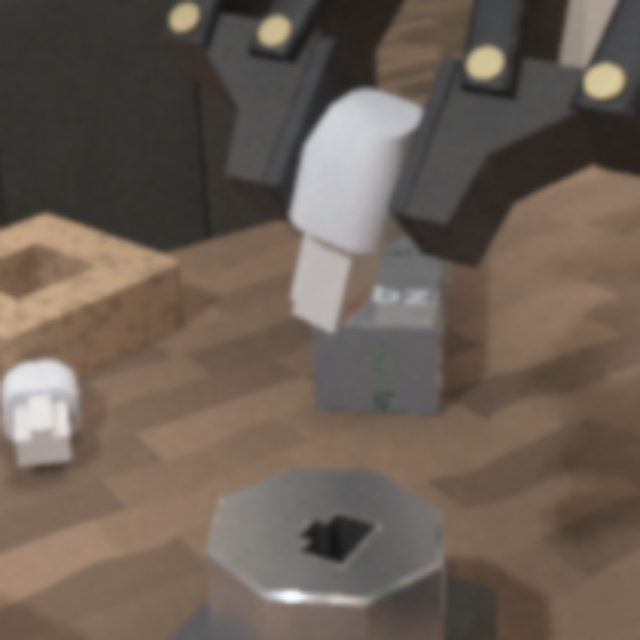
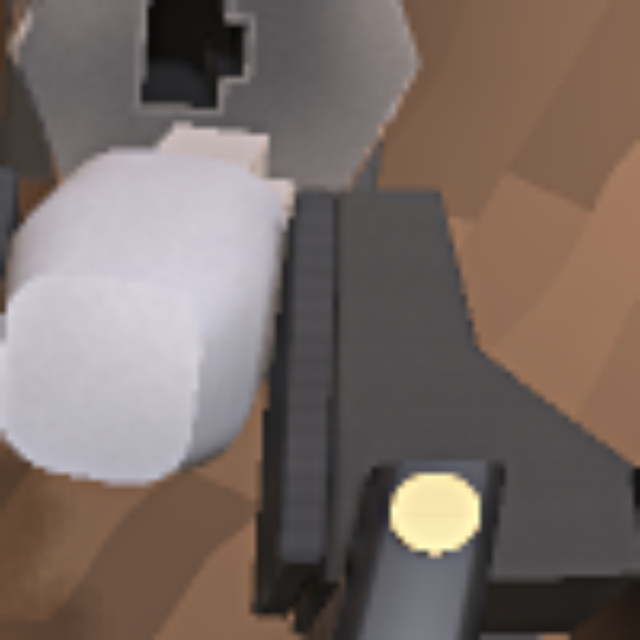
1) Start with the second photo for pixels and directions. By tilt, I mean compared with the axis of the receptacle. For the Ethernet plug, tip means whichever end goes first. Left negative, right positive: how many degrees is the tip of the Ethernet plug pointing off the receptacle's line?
15°
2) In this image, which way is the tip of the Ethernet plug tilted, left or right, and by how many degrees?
Right, 15 degrees
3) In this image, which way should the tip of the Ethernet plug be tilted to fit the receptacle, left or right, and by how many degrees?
Left, 15 degrees
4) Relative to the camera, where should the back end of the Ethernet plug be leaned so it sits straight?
Away from the camera
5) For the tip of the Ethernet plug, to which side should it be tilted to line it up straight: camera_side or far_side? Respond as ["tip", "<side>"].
["tip", "camera_side"]
